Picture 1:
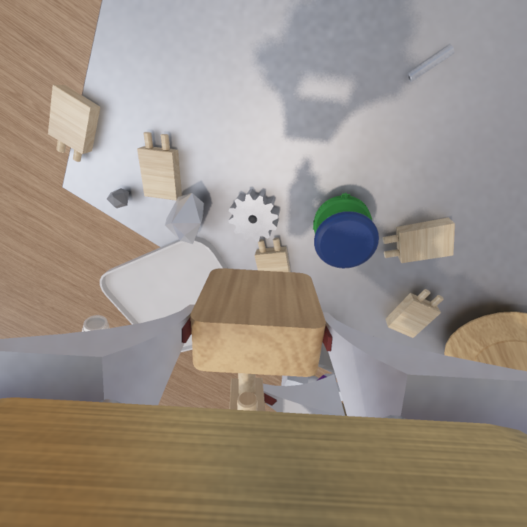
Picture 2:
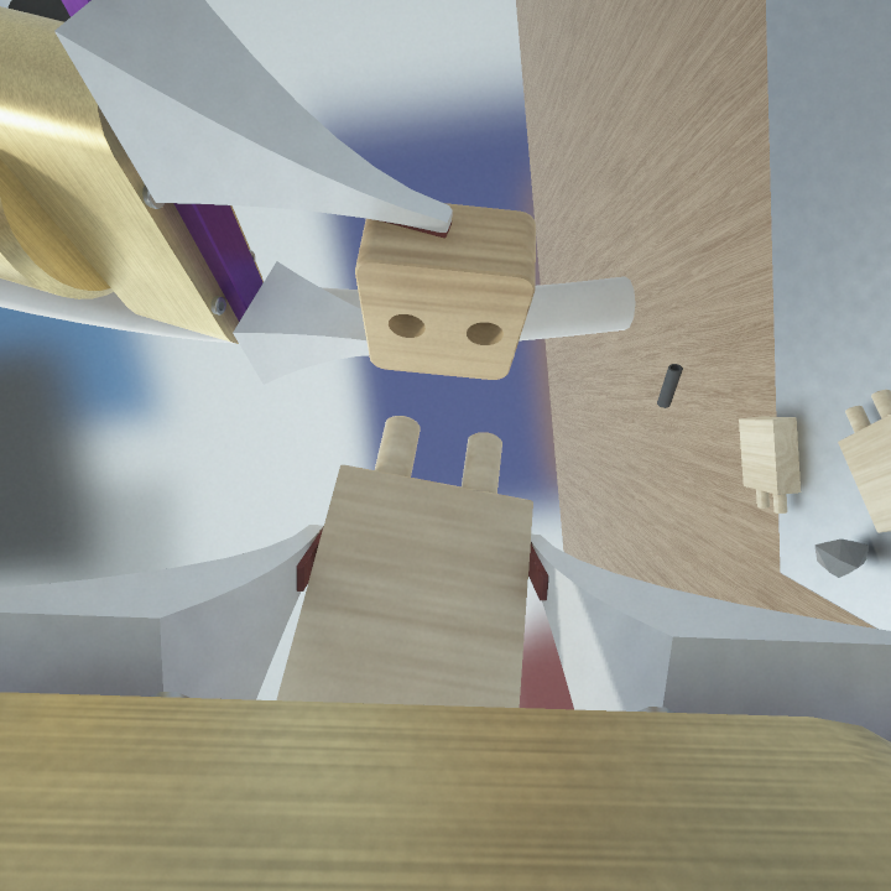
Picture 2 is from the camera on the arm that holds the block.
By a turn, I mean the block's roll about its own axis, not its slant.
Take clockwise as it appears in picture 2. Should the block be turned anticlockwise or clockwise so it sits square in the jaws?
Anticlockwise
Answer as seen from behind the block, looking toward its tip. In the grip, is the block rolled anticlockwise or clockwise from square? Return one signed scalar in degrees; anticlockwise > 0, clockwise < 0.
-5
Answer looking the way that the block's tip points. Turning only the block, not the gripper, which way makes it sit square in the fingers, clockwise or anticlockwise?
Anticlockwise
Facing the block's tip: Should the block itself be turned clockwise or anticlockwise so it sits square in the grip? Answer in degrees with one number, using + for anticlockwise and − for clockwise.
-5
